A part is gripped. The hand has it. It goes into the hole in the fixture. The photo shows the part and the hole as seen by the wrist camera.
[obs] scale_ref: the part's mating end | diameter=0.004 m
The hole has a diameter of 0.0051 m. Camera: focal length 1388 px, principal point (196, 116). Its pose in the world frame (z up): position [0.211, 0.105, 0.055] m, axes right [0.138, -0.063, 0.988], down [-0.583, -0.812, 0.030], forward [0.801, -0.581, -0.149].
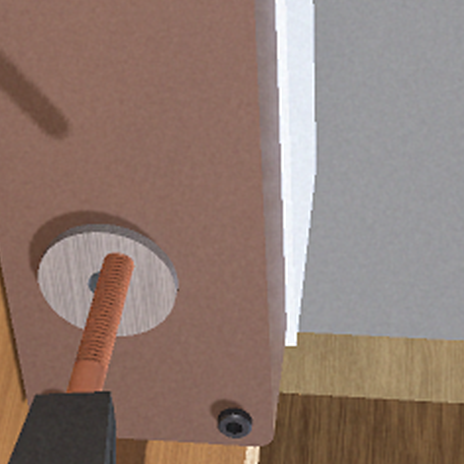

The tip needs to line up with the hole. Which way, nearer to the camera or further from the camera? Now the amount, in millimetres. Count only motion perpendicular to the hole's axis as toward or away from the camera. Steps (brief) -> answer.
Tip at (119, 262), hole at (106, 285)
Gap along the axis ≈ 8.2 mm
Pushed straight in, it lands at (130, 219)
Its miss has a component of 69.8 px nearer to the camera
Scale that way ≈ 5.62 px/mm
Offset = 69.8 / 5.62 = 12.4 mm
Answer: 12.4 mm further
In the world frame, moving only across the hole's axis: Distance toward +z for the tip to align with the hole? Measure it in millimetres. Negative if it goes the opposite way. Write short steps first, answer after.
Move to the right ≈ -0.7 mm, along [0.00, -0.29, 0.96]
Move further from the camera ≈ 12.4 mm, along [0.00, -0.96, -0.29]
z: -0.7 × 0.96 + 12.4 × -0.29 = -4.3 mm
Answer: -4.3
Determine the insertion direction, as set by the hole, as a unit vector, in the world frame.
[1.00, 0.00, 0.00]
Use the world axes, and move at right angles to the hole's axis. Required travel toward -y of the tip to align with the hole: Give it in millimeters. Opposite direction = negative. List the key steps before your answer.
Move to the right ≈ -0.7 mm, along [0.00, -0.29, 0.96]
Move further from the camera ≈ 12.4 mm, along [0.00, -0.96, -0.29]
y: -0.7 × -0.29 + 12.4 × -0.96 = -11.7 mm
Answer: 11.7
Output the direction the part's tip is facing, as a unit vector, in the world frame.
[0.99, 0.12, 0.03]
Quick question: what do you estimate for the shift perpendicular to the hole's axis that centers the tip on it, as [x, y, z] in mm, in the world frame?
[0.0, -11.7, -4.3]
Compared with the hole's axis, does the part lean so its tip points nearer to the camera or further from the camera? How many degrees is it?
7° nearer
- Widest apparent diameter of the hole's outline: 38 px
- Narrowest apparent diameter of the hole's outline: 27 px
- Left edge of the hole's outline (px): (88, 280)
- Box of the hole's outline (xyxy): [87, 271, 125, 299]
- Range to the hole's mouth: 18.7 cm
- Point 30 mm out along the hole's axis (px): (57, 461)
